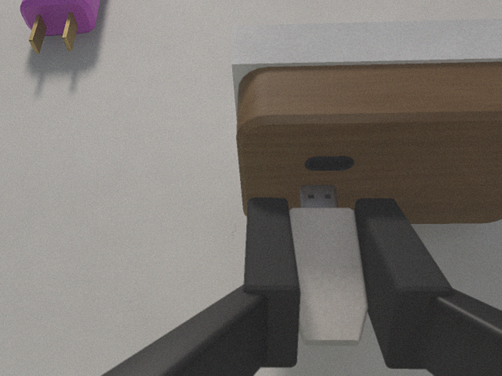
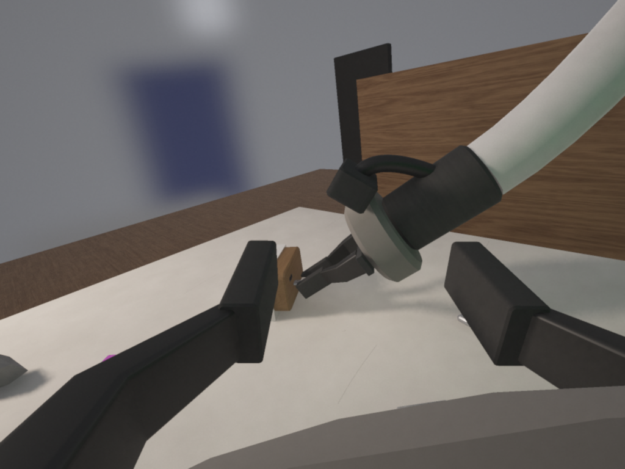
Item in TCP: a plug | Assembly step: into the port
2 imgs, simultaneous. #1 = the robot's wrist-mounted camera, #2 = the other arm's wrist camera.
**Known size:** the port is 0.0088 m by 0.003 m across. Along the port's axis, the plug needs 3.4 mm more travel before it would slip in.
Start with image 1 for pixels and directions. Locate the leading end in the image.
(317,187)

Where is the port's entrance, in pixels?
(329,163)

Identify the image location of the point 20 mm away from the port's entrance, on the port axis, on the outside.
(338,243)

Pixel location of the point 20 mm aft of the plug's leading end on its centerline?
(325,268)

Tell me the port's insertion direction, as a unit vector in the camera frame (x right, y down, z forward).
[0.01, -0.82, 0.57]

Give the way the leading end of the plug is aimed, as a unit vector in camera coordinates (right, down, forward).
[0.01, -0.82, 0.57]

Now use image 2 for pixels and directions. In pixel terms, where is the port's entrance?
(290,277)

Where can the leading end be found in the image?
(294,282)

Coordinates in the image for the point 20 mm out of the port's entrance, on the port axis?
(310,277)

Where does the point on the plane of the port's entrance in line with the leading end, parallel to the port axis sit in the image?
(290,282)

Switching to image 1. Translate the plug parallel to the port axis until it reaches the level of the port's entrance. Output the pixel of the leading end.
(316,175)

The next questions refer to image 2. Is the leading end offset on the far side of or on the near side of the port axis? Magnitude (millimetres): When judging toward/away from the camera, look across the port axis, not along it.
0.1 mm to the near side

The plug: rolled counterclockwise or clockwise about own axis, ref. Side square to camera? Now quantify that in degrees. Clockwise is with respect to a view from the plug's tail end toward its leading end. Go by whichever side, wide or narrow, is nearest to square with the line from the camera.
Hard to tell from this view: somewhere between 5.0° clockwise and 50.0° counterclockwise. I'd look again from closer, or from another side.

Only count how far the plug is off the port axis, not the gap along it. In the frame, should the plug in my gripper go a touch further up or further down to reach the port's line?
up

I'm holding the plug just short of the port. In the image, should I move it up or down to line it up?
up
